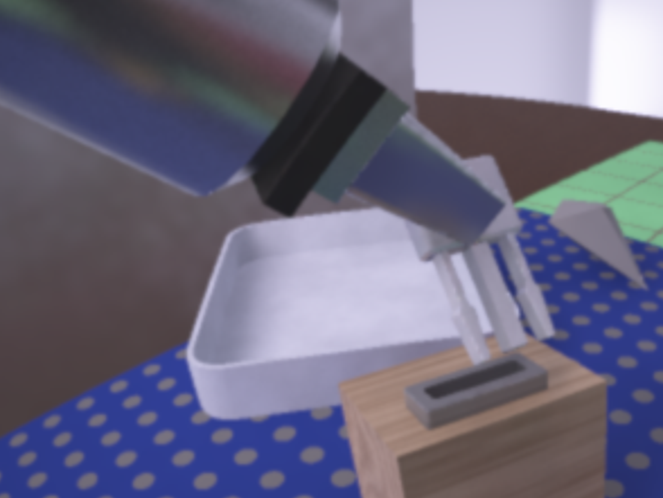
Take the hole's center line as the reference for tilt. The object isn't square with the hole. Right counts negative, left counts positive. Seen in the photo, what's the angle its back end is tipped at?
17.8°
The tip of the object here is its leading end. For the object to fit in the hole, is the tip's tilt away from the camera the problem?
No
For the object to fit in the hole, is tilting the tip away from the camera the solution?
Yes
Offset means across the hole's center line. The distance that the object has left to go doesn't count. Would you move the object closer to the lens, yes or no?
Yes
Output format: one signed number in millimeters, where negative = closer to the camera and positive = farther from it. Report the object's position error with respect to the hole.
5.9
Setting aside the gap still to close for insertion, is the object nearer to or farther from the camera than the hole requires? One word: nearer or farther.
farther
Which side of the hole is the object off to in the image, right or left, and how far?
Right, 10.5 mm
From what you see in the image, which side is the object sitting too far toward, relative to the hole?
The right
